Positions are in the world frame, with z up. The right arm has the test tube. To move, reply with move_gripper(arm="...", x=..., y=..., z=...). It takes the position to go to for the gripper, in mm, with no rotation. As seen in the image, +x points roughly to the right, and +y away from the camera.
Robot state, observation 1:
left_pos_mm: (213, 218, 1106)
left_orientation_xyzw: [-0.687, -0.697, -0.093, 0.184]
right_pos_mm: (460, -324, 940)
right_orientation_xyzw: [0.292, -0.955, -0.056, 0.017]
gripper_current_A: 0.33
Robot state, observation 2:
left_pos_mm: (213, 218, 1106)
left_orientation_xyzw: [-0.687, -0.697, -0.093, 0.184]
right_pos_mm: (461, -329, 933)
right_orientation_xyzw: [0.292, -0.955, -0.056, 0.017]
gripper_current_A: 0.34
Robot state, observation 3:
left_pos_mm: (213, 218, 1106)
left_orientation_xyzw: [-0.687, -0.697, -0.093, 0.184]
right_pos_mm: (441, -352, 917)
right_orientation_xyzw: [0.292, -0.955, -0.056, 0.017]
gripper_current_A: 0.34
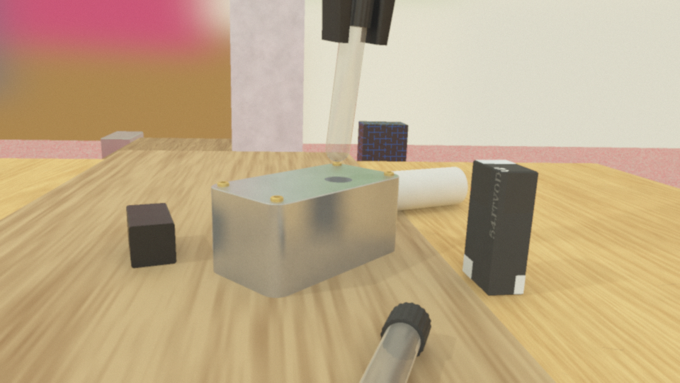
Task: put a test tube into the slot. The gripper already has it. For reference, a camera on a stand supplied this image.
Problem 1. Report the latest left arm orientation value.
[-0.687, -0.697, -0.093, 0.184]
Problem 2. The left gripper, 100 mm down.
move_gripper(arm="left", x=213, y=218, z=1006)
